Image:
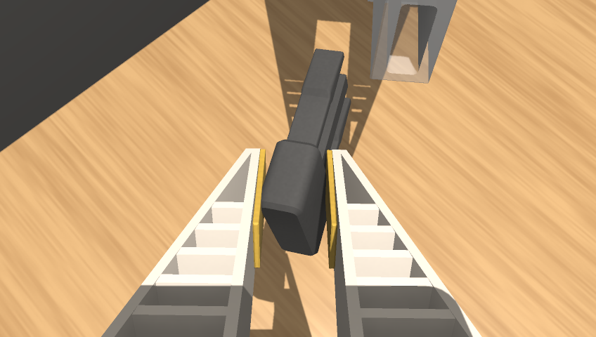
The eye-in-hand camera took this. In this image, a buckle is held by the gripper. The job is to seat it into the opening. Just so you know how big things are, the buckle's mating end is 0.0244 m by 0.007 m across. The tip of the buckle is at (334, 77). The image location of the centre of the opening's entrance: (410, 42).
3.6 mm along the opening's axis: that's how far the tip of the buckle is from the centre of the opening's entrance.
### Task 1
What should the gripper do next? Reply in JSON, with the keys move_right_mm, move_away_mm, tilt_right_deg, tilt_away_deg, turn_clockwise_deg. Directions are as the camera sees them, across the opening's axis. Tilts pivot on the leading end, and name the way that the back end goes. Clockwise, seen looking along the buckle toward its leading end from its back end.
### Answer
{"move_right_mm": 18.0, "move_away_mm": -9.9, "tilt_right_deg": 10, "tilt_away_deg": -1, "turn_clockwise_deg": 10}

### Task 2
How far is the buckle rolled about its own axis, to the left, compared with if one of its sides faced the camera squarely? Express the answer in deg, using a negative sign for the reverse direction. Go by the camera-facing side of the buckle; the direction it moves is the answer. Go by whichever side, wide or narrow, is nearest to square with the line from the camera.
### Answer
15

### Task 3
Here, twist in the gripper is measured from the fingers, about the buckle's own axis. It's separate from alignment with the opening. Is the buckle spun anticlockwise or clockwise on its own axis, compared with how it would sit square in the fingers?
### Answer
anticlockwise

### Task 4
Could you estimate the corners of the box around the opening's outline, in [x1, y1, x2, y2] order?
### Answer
[385, 3, 438, 75]

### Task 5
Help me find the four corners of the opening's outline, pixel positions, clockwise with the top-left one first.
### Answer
(401, 3), (438, 6), (417, 75), (385, 72)

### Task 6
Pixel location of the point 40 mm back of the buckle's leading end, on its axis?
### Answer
(291, 222)

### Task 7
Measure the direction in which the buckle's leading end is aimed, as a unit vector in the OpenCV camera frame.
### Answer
[0.26, -0.87, 0.41]

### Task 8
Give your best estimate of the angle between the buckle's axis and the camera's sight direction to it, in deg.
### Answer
57°

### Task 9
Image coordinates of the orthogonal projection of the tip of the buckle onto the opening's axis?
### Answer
(409, 54)

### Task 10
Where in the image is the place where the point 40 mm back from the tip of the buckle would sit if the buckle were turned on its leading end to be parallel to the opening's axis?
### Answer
(323, 225)

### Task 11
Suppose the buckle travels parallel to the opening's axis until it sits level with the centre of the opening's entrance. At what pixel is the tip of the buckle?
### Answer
(335, 65)
